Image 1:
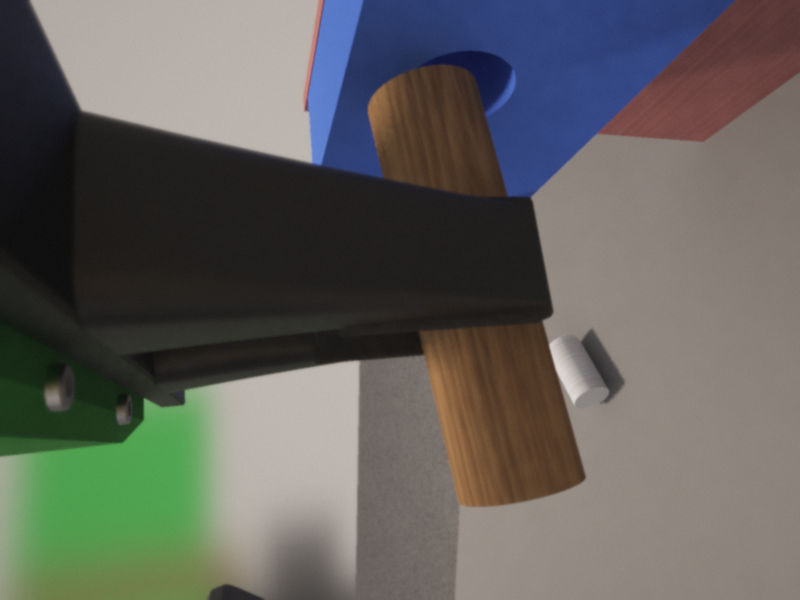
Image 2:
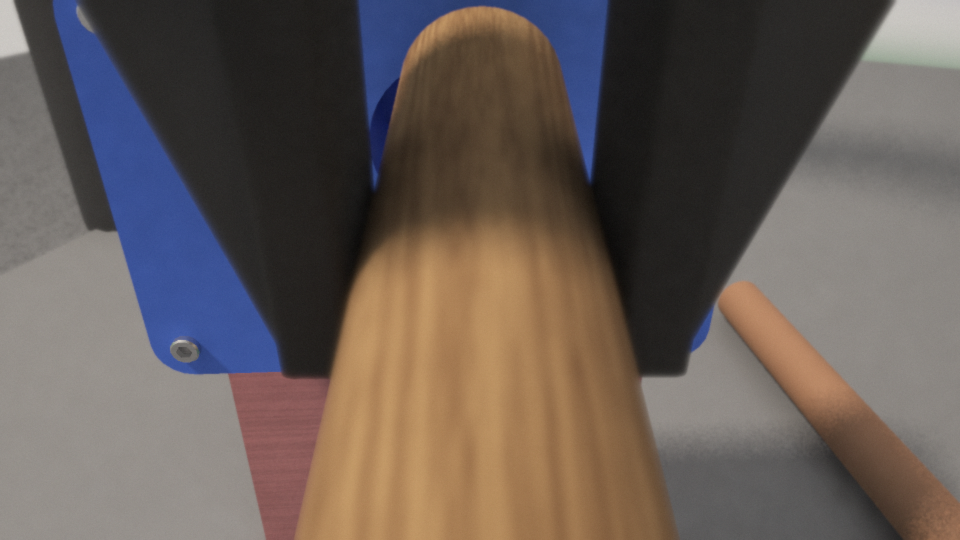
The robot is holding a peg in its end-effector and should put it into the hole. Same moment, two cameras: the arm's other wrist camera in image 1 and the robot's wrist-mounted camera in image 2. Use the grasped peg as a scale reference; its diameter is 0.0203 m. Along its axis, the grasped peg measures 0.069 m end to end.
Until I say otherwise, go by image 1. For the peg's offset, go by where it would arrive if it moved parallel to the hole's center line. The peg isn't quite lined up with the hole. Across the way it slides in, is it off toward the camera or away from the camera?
toward

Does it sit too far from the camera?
No.

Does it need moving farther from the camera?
Yes.

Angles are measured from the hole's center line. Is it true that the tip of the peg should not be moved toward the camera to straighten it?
Yes

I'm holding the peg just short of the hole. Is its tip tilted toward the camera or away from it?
Toward the camera.

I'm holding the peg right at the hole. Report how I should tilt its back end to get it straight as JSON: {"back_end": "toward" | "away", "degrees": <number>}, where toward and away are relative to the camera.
{"back_end": "toward", "degrees": 6}

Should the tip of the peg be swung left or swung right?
It should be swung right.

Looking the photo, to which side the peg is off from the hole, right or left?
Left

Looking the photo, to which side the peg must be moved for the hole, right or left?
Right
